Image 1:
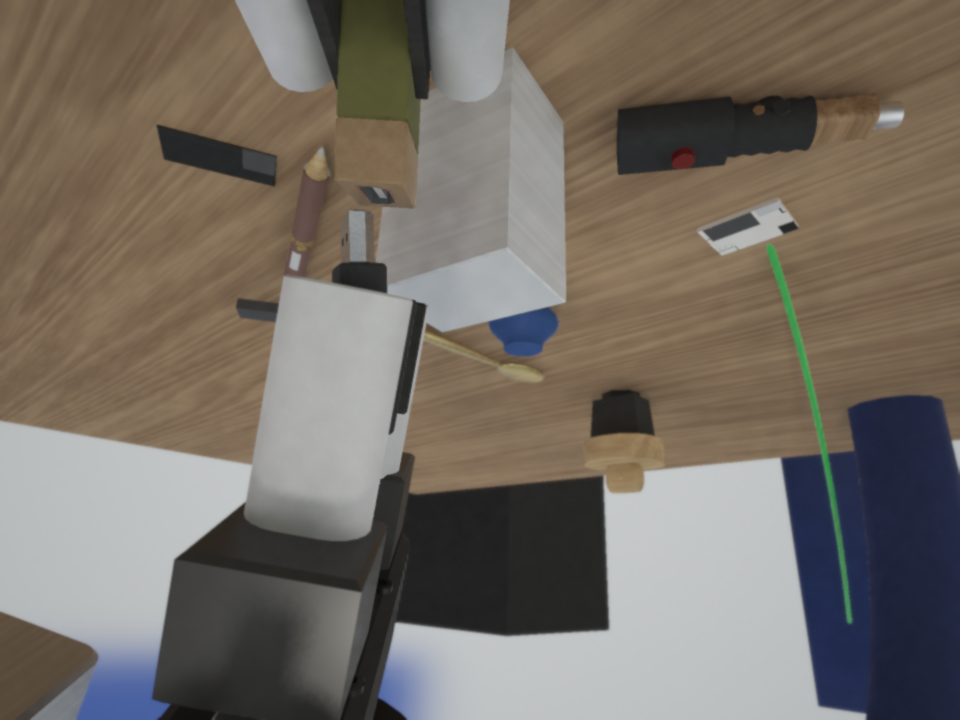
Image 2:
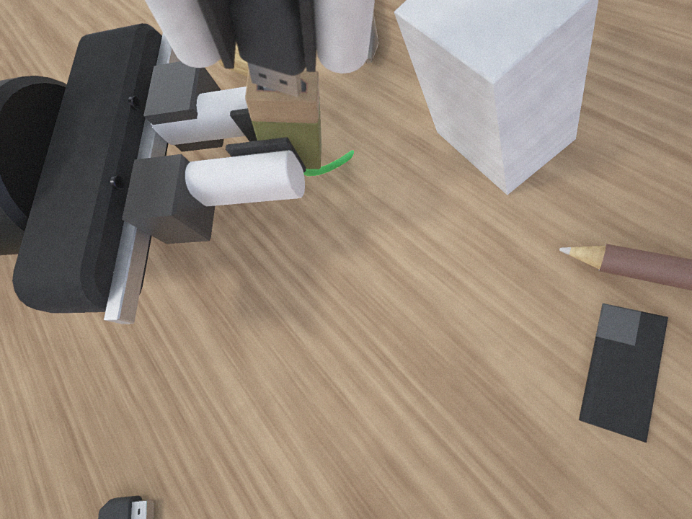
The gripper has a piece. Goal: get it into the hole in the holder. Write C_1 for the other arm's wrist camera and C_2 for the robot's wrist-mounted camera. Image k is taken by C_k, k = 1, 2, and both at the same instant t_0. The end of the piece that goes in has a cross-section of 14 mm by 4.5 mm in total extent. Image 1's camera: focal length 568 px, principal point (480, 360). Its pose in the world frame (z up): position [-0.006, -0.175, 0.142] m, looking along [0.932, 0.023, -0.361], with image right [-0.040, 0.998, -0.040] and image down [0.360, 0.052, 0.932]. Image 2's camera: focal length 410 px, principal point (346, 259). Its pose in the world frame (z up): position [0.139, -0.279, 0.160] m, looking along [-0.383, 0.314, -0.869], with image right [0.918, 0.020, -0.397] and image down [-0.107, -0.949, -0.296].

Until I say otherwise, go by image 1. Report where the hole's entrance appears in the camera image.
(378, 196)
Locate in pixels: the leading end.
(356, 216)
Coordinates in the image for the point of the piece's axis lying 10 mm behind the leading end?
(358, 272)
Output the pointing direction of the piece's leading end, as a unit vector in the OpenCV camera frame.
[-0.01, -1.00, -0.08]
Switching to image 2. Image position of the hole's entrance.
(282, 84)
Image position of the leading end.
(278, 85)
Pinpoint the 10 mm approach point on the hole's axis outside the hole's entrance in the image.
(277, 58)
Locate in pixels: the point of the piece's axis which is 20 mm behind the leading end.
(268, 20)
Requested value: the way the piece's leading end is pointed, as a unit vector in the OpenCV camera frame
[-0.04, 0.38, 0.93]
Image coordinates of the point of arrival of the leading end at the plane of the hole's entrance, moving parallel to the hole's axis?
(279, 94)
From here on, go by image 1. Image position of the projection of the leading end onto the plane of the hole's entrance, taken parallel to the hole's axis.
(357, 194)
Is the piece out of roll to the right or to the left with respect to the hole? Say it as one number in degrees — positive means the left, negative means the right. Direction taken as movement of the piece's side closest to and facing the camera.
-19
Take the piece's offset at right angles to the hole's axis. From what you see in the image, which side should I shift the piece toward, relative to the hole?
The right
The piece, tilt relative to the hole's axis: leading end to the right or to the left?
left
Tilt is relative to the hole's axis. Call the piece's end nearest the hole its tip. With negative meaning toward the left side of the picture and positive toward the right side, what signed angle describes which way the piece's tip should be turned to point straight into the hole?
+4°
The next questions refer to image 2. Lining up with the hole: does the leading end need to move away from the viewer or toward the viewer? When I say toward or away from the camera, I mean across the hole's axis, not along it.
away
